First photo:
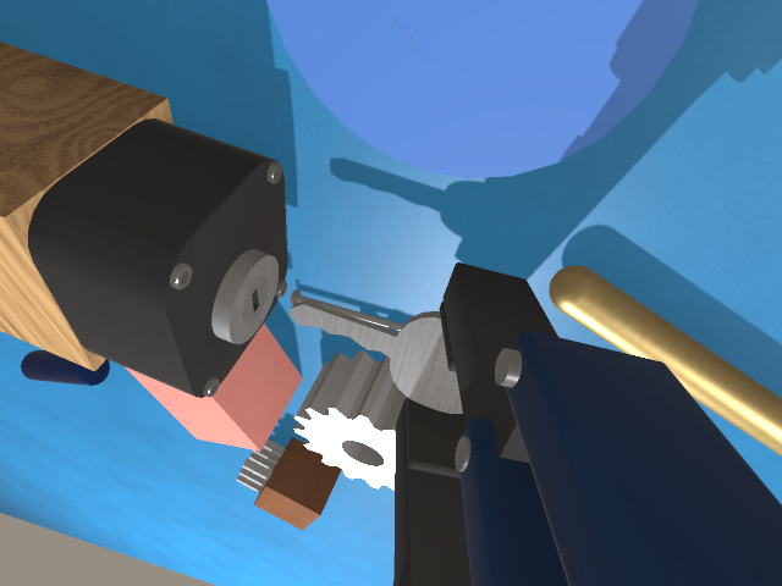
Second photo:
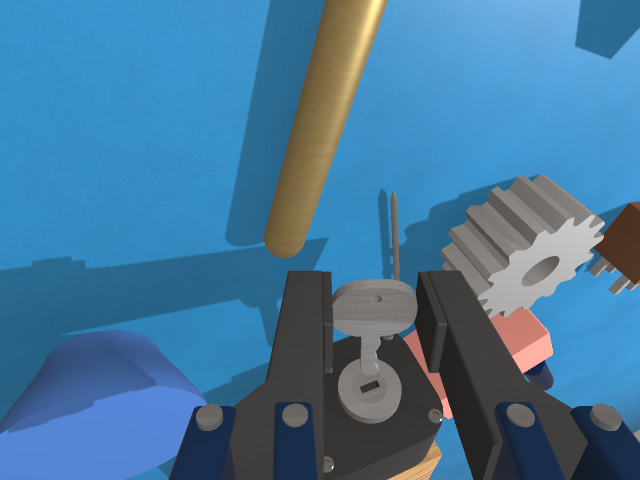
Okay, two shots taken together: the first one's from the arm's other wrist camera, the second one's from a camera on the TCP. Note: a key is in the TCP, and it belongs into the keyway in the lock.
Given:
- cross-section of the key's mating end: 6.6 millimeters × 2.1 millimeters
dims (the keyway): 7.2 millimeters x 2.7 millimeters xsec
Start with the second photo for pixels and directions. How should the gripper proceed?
Twist the key 22° counterclockwise, as seen from its rear end. Move the key 1 mm right and 1 mm toward the camera. Then guide it straight in.
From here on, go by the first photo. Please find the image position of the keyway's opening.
[255, 300]
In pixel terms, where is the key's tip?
[291, 309]
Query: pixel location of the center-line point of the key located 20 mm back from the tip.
[368, 337]
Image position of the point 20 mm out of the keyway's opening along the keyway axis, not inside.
[330, 329]
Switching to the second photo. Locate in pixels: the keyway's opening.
[369, 386]
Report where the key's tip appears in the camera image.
[369, 372]
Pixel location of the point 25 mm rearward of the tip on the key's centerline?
[371, 334]
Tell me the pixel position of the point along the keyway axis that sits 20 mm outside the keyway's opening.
[373, 360]
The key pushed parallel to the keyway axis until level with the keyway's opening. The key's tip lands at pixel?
[368, 383]
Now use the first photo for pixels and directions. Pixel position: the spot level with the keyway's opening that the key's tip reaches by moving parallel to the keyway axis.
[258, 296]
